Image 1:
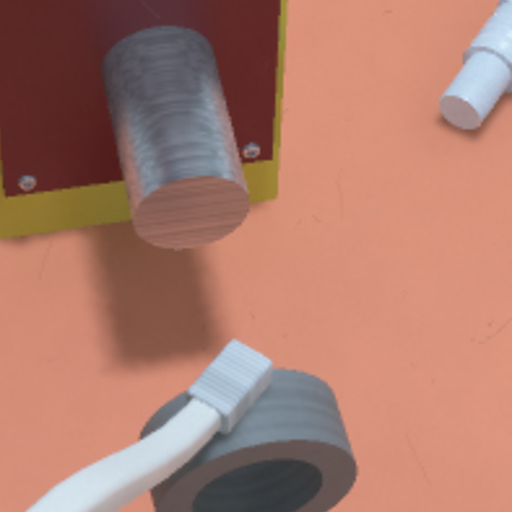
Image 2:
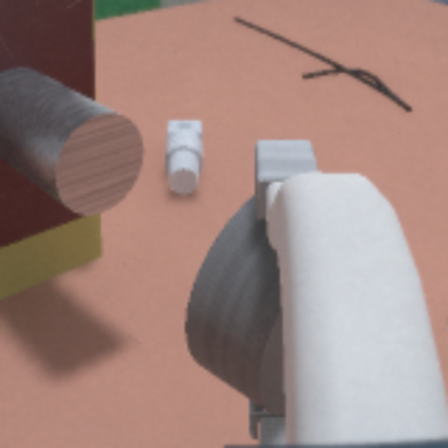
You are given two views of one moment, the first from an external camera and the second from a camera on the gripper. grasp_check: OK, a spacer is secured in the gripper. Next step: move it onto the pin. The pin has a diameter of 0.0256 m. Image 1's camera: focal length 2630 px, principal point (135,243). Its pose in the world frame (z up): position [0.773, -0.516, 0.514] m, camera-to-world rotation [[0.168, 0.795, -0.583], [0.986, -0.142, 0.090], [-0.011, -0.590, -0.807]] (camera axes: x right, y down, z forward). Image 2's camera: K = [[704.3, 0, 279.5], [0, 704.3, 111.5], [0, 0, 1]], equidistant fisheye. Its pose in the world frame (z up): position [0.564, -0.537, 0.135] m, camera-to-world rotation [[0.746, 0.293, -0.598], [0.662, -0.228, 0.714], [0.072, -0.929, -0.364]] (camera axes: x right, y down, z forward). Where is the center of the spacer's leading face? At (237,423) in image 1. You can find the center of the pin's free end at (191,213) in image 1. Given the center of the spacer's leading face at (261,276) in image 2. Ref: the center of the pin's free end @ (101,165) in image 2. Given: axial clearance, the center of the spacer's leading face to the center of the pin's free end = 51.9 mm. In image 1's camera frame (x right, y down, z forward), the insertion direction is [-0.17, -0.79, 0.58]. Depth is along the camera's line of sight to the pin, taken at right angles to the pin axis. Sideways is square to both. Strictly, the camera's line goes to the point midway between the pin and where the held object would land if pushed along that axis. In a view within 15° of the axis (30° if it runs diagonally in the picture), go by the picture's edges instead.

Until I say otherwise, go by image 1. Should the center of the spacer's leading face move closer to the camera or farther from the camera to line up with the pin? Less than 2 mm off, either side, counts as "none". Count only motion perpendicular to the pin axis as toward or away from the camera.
closer
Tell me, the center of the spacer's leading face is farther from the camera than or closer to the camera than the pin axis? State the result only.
farther
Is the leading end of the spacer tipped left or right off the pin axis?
left
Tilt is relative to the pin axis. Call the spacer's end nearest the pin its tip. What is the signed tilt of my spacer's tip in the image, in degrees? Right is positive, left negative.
-3°
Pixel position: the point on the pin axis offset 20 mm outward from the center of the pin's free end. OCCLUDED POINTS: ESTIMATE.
(208,287)
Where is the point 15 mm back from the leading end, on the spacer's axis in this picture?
(255,486)
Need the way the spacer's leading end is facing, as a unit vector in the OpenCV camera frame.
[-0.22, -0.81, 0.54]
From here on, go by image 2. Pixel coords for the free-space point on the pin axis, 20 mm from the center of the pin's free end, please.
(154,197)
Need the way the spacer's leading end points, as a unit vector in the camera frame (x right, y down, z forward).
[-0.78, -0.32, 0.54]
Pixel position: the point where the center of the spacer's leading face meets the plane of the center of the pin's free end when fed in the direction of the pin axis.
(101,179)
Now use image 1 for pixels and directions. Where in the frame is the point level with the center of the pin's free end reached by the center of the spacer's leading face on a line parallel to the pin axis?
(191,223)
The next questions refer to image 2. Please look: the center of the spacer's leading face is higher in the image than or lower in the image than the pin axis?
lower
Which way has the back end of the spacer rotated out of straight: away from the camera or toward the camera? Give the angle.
Away from the camera, 4°
